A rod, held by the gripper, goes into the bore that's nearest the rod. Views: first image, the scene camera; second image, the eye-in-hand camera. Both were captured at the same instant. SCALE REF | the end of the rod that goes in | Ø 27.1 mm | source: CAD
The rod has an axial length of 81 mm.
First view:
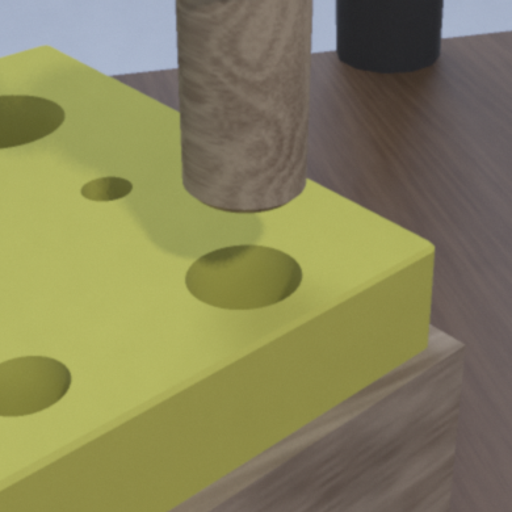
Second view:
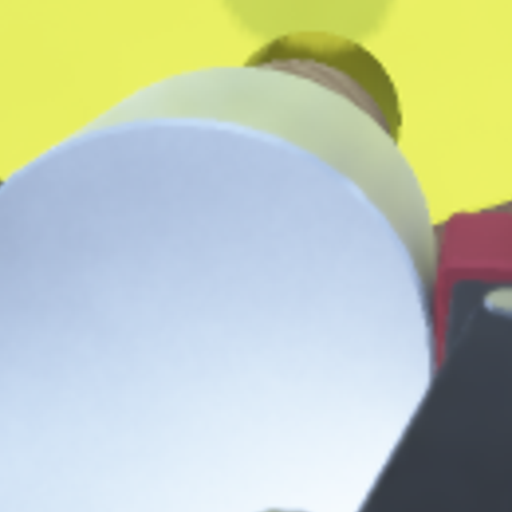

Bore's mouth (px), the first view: (244, 275)
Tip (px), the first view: (244, 187)
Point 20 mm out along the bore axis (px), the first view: (239, 201)
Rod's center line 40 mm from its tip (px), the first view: (244, 6)
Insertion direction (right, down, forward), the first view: [-0.01, 0.81, 0.59]
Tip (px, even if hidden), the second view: (296, 154)
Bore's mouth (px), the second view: (313, 118)
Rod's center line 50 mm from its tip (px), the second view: (242, 256)
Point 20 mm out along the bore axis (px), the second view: (292, 142)
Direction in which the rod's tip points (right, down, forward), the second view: [-0.06, -0.14, 0.99]
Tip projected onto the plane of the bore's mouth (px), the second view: (320, 124)
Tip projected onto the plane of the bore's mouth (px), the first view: (249, 276)
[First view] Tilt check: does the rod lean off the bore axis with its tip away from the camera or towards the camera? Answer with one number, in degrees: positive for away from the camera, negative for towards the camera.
-1.0
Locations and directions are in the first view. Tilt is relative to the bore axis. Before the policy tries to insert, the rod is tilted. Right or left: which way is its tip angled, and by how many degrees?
Left, 2.9 degrees
